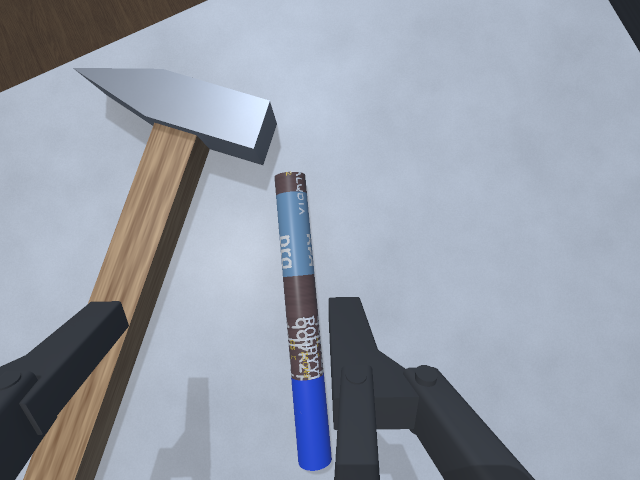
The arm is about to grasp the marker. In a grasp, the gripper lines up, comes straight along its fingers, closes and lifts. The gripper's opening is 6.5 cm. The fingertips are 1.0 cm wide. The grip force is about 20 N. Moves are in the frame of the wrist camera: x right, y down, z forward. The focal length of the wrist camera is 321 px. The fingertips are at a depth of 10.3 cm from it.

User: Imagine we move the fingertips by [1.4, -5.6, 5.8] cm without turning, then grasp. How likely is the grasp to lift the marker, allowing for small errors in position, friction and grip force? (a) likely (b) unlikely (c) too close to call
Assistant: c
